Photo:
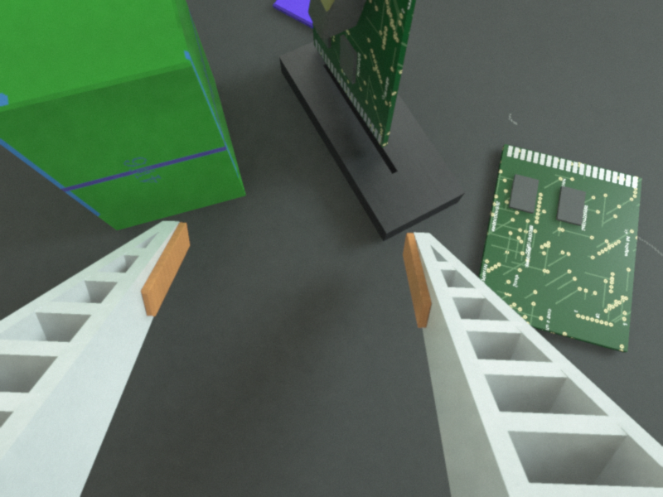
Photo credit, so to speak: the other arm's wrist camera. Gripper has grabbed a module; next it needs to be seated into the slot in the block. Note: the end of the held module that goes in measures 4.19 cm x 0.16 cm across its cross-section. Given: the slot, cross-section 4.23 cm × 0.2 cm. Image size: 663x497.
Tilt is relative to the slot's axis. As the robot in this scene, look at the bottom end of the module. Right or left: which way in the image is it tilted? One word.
right
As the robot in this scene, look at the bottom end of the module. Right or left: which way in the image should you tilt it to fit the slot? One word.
left
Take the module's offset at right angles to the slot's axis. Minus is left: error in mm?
-3.8 mm
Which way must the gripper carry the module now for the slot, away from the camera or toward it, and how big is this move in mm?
Toward the camera, 5.9 mm.
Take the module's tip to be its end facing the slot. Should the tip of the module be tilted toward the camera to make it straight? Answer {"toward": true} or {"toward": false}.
{"toward": false}
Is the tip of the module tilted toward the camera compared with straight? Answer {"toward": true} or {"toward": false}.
{"toward": true}
